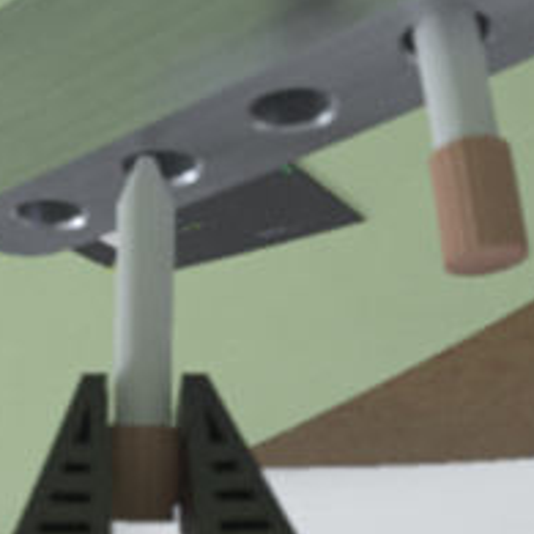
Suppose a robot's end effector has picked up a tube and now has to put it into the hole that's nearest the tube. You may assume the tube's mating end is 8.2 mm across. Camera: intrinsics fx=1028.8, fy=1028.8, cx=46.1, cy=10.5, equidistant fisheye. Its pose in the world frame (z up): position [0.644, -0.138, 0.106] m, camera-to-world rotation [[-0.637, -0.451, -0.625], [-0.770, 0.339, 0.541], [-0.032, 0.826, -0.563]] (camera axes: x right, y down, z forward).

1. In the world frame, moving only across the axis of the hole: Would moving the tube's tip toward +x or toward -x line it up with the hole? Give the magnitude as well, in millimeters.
5 mm -x
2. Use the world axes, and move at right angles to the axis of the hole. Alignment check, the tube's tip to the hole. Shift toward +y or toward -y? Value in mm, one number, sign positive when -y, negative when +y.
-1
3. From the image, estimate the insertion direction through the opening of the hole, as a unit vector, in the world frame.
[0.00, 0.00, -1.00]
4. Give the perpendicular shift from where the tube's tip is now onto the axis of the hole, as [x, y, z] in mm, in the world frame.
[-4.9, 1.0, 0.0]
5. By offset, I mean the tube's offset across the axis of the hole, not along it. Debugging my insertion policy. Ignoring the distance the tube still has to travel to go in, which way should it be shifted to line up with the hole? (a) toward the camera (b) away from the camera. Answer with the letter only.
b
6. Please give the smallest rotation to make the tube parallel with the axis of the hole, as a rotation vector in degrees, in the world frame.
[5, 5, 0]
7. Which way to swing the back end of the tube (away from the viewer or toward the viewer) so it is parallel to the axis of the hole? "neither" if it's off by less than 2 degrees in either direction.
toward
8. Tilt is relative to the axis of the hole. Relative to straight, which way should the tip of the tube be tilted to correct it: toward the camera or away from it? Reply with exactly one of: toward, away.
away
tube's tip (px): (146,157)
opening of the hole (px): (159,169)
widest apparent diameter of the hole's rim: 76 px
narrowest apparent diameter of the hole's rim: 32 px
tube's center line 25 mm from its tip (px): (144,324)
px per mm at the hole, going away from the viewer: 2.8
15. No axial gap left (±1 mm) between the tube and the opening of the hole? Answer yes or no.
yes
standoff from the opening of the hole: 0 mm
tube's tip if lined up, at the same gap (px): (159,171)
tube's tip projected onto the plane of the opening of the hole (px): (146,156)
